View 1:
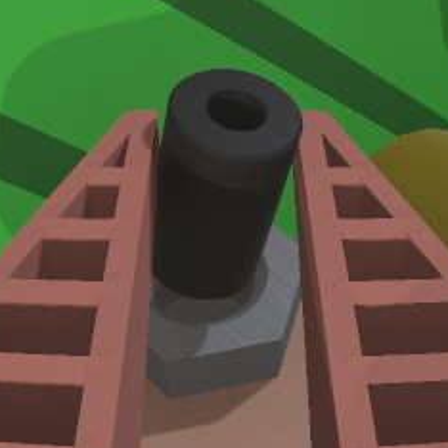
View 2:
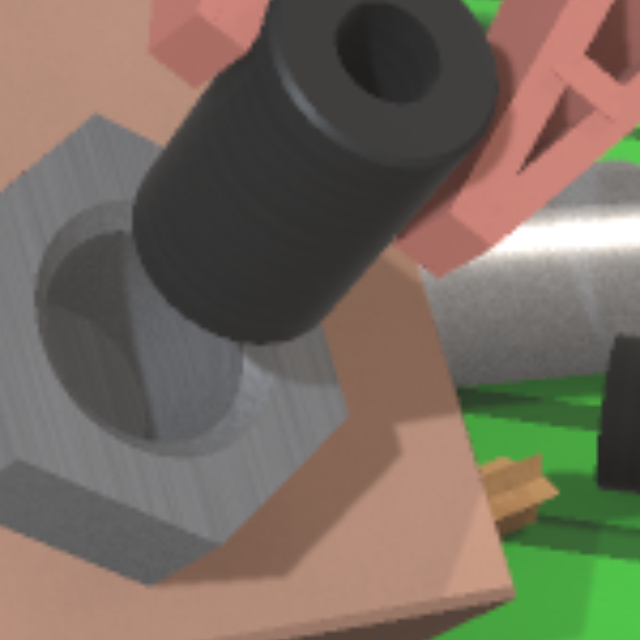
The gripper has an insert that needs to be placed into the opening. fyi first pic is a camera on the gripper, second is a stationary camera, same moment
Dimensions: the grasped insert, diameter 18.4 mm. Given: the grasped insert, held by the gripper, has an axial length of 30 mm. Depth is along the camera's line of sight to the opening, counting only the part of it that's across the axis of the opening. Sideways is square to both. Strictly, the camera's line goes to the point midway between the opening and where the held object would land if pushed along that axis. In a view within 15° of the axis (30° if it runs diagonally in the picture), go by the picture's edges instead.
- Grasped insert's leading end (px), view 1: (201, 252)
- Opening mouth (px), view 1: (201, 271)
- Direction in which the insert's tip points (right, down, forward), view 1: [-0.18, 0.75, 0.64]
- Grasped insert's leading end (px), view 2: (240, 241)
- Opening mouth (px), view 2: (158, 328)
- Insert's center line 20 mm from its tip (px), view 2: (334, 120)
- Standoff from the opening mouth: 11 mm
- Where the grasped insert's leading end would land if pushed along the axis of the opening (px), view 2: (175, 288)
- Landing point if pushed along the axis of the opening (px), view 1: (202, 292)
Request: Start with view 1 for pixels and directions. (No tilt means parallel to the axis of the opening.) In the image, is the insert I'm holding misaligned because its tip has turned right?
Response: No
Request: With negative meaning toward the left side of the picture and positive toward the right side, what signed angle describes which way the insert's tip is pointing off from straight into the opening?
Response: -10°
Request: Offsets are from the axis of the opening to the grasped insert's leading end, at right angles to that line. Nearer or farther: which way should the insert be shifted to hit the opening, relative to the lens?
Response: Farther
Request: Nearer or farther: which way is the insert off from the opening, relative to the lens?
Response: Nearer
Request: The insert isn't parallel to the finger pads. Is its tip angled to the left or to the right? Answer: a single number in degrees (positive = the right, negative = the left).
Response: -10
